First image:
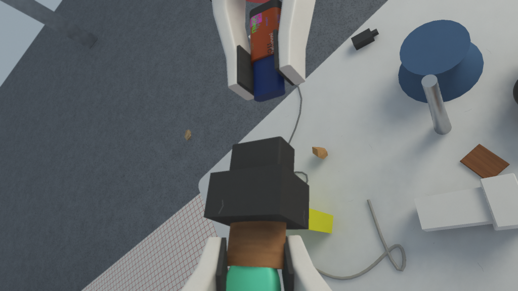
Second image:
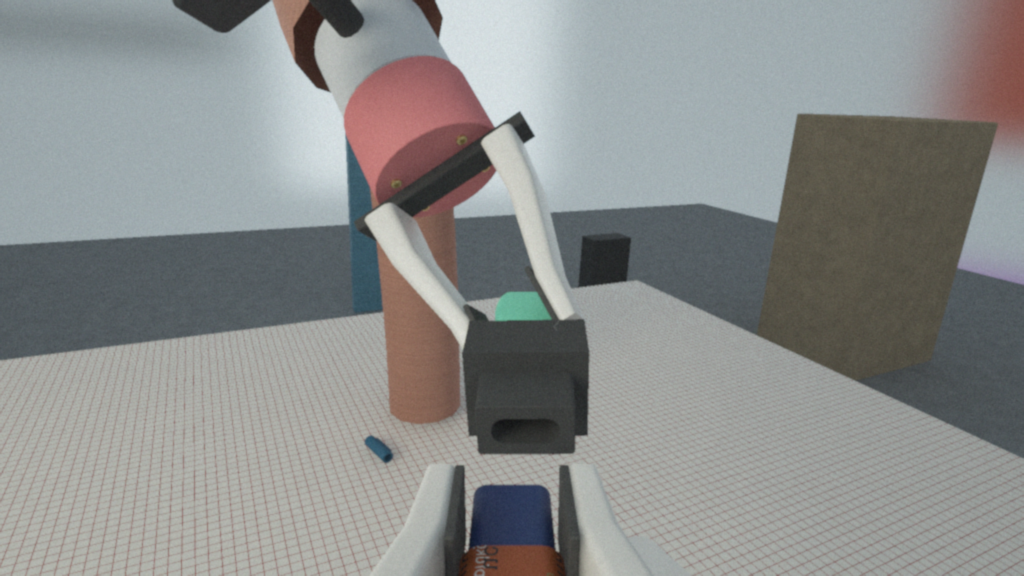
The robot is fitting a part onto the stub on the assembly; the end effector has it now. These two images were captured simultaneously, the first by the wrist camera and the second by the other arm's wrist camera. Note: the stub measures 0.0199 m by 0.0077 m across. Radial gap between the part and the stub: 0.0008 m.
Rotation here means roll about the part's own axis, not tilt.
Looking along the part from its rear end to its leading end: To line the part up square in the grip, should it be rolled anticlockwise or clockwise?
Clockwise
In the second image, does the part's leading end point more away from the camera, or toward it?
Toward
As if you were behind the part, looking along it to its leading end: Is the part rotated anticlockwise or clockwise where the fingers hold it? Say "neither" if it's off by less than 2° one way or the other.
Anticlockwise
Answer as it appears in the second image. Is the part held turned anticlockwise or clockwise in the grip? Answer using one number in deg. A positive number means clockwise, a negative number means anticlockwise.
+30.5
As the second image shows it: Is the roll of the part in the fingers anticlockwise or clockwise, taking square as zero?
Clockwise
